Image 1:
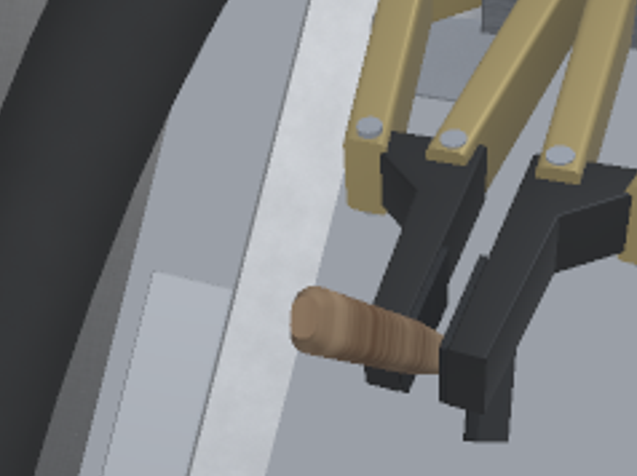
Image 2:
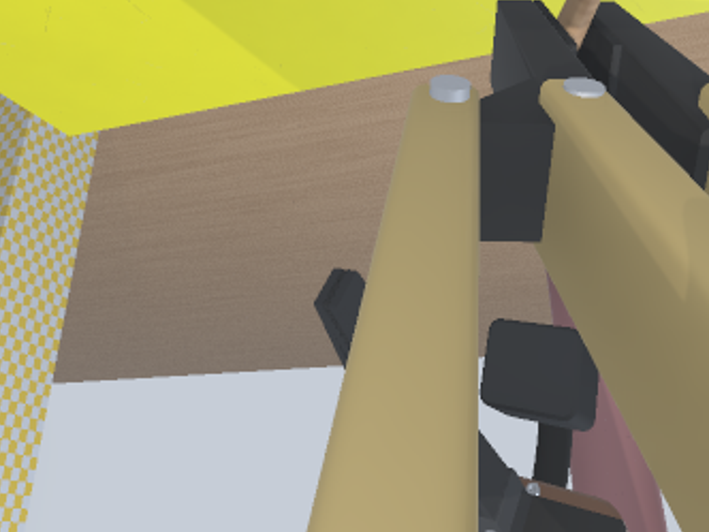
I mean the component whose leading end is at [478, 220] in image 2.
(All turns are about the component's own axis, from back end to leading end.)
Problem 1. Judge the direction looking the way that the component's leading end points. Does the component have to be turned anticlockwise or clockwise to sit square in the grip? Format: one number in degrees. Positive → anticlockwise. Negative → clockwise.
9.4
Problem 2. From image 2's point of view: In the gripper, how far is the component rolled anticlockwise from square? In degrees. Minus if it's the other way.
-9.4
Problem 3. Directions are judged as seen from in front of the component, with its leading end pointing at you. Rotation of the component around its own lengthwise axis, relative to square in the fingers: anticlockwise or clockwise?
Anticlockwise
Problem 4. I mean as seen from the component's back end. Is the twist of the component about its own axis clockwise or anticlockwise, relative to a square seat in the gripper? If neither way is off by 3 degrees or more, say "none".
Clockwise
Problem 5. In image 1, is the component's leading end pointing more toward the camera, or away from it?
Toward
